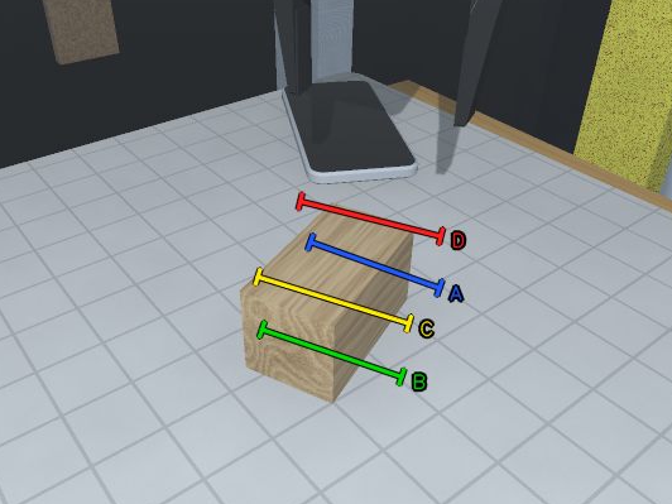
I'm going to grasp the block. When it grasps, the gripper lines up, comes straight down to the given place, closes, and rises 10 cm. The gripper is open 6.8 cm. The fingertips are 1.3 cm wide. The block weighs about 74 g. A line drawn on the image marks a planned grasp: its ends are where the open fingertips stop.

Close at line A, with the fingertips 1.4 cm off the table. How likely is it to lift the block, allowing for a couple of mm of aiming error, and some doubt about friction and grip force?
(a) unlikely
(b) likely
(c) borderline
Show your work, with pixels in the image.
Open fingertips: (310, 242) and (439, 288)
Way in: clear.
The fingers overlap it by 2.6 cm from their tips.
Width at the pads: 4.0 cm
Once gripped, the pads press on it head-on.
Weight: about 74 g
Center of mass: (332, 295), 3.5 cm horizontally from the middle of where it's gripped
The pads can hold that.
Answer: b
